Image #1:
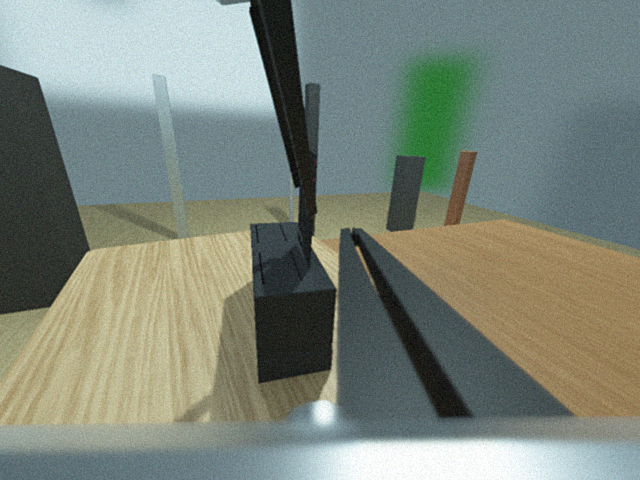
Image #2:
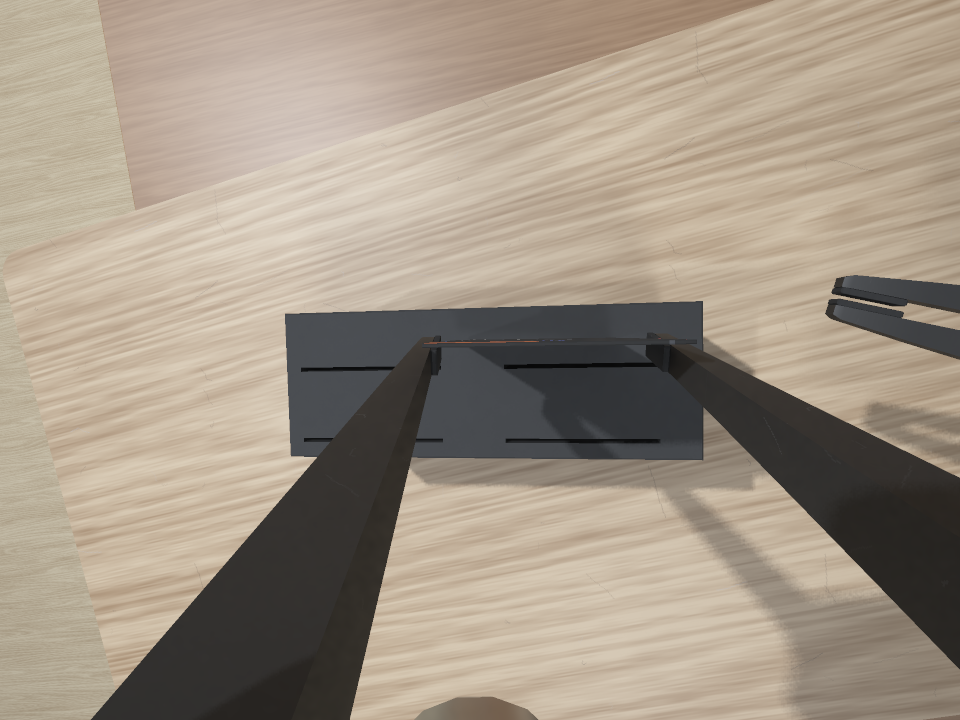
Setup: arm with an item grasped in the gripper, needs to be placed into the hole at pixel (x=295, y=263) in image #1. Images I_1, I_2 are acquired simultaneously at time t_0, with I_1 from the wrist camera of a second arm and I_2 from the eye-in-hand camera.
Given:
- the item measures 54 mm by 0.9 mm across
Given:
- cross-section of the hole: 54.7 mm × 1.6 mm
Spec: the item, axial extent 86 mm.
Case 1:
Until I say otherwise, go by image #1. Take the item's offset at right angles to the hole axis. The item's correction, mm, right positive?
-6 mm
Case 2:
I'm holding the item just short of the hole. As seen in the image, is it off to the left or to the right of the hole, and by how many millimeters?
To the right, 6 mm
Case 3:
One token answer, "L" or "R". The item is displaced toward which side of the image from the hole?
R
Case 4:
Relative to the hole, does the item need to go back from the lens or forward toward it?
Forward toward the lens, 17 mm.
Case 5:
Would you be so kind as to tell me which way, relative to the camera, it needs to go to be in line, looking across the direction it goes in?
Toward the camera
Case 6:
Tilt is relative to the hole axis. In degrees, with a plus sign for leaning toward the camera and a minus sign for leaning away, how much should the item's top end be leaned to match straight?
-5°
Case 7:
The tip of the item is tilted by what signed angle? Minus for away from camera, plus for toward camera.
-5°
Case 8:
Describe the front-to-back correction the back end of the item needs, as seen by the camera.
Leaning away from the camera
